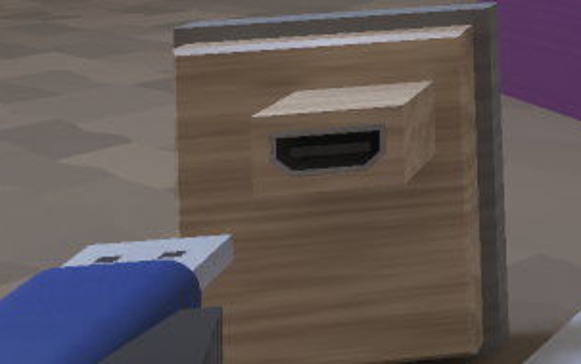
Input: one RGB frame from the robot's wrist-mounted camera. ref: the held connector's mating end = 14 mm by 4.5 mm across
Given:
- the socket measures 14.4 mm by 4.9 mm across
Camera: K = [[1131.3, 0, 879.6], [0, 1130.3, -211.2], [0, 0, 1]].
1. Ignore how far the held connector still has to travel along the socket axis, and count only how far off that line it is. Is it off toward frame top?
Yes
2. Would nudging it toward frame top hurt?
Yes
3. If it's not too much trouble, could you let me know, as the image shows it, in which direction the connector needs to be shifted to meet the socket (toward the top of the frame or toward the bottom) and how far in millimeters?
Toward the bottom of the frame, 1.5 mm
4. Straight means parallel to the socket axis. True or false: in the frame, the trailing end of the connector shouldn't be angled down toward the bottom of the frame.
True
